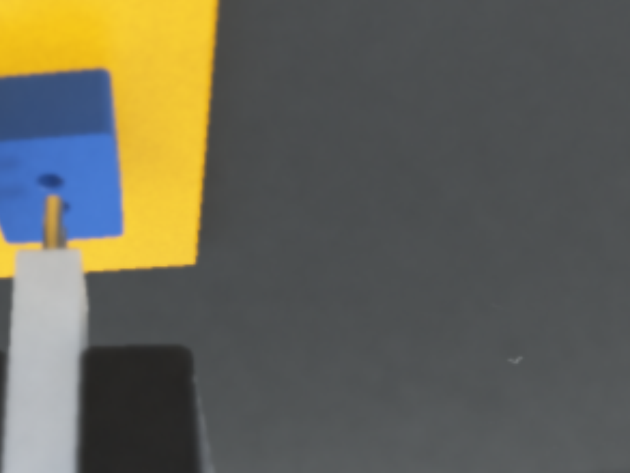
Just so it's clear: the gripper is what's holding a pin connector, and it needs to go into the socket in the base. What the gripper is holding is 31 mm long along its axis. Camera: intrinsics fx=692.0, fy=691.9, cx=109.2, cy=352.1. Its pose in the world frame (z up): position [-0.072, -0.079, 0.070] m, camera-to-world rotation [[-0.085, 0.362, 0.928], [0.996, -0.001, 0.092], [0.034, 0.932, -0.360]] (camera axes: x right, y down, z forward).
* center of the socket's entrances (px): (53, 195)
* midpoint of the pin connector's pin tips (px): (56, 216)
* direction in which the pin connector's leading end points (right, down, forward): [-0.01, -0.91, 0.41]
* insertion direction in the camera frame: [-0.03, -0.93, 0.36]
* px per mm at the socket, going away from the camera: 4.9
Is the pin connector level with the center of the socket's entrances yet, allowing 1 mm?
no
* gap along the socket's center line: 5.9 mm
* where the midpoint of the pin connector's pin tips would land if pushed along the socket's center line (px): (56, 169)
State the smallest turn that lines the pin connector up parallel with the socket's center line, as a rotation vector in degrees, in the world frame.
[-2, 3, 0]
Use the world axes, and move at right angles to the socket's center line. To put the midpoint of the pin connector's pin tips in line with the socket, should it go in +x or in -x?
+x
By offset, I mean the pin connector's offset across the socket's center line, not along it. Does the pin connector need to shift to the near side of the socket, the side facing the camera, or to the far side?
far
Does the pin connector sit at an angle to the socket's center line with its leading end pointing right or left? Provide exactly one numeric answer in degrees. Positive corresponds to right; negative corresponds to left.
2
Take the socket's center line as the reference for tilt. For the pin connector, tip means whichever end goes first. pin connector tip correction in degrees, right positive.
-2
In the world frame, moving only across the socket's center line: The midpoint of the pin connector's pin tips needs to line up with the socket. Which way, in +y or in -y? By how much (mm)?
0.3 mm -y
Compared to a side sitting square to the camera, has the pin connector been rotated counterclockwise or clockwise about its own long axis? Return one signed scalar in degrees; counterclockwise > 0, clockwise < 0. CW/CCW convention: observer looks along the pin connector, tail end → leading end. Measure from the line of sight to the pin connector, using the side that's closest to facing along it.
7
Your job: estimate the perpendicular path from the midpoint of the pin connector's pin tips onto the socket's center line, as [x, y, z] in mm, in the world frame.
[5.1, -0.3, 0.0]
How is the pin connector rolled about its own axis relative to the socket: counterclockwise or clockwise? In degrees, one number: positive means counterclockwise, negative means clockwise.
-3
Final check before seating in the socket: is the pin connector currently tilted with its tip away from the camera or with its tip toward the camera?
It is tilted with its tip 3° away from the camera.
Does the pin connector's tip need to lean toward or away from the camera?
It needs to lean toward the camera.
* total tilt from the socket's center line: 4 deg
